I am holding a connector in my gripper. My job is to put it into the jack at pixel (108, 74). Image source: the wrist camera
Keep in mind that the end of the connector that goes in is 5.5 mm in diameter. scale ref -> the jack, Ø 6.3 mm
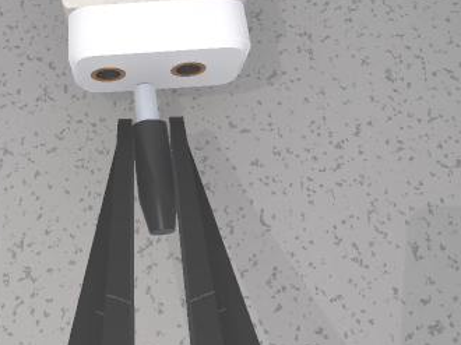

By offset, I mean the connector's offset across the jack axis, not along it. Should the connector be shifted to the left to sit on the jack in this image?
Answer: Yes
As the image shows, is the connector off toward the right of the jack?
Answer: Yes
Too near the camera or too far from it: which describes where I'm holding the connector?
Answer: Too far from it.
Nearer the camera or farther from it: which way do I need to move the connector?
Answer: Nearer the camera.
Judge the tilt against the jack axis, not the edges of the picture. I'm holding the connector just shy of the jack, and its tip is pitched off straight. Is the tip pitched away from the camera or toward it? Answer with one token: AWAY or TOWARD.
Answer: AWAY
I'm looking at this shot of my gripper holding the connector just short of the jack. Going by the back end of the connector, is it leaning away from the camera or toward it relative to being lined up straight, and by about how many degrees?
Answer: Toward the camera, 5°
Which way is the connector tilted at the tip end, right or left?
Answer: Left
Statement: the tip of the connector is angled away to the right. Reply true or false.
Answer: false
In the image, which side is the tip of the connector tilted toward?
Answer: Left
